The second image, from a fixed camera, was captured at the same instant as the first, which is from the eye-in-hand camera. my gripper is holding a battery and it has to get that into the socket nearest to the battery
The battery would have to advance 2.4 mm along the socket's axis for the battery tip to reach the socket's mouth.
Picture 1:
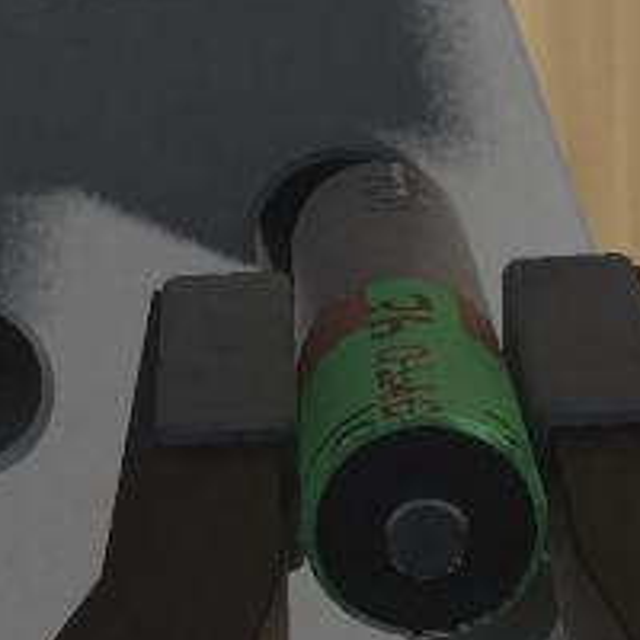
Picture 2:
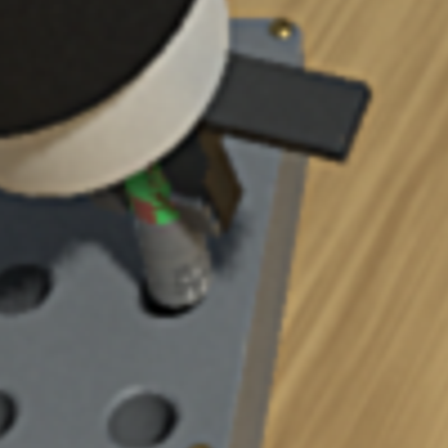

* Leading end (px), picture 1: [379, 243]
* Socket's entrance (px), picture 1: [343, 246]
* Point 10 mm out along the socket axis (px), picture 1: [351, 285]
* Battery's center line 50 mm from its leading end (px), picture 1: [425, 530]
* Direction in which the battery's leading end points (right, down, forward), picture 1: [0.01, -0.24, 0.97]
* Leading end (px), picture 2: [181, 282]
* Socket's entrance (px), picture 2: [169, 289]
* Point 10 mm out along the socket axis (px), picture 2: [164, 259]
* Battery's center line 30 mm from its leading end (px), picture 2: [161, 191]
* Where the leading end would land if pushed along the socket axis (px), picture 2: [182, 289]
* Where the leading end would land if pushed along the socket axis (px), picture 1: [377, 234]
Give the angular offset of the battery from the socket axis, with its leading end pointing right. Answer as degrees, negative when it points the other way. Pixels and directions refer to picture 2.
2
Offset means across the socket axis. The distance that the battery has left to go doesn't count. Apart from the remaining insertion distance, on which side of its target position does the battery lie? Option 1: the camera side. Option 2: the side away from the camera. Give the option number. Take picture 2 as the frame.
1
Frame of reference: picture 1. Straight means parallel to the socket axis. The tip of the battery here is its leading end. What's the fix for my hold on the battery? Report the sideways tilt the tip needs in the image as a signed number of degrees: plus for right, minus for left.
-2°
